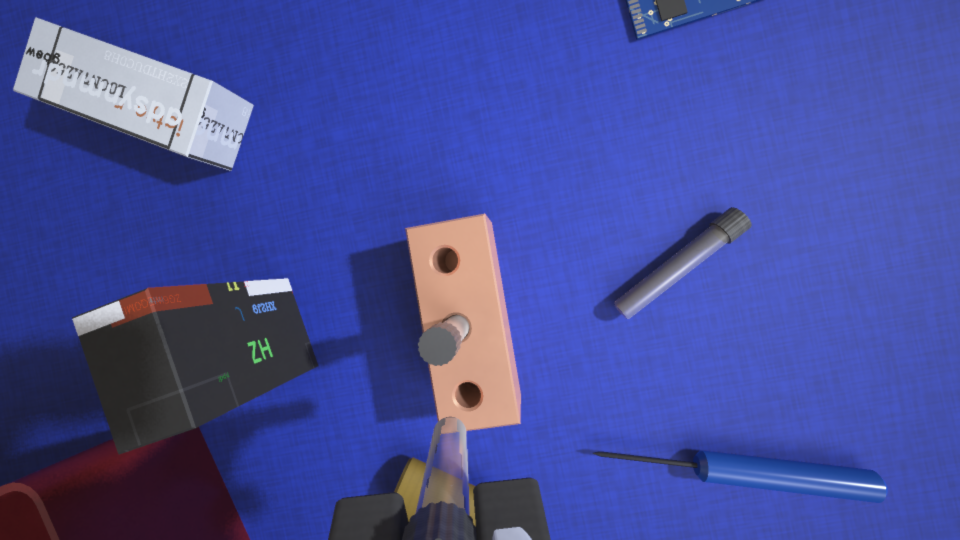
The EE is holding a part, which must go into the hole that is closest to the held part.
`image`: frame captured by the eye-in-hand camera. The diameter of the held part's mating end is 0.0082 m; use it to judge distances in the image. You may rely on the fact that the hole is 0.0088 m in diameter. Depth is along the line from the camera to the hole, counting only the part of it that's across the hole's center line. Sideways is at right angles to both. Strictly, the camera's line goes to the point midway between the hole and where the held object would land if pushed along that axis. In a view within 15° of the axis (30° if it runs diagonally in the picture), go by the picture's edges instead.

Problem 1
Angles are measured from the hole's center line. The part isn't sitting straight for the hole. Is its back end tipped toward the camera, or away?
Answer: Toward
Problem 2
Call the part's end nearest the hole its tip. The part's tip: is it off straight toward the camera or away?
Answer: Away, by 7.9°.
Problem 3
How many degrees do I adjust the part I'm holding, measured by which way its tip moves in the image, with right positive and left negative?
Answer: 5.7°
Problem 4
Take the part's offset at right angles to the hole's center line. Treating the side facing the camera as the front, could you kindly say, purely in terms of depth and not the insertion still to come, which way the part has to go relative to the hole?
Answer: Toward the back
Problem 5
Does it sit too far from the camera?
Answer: No.
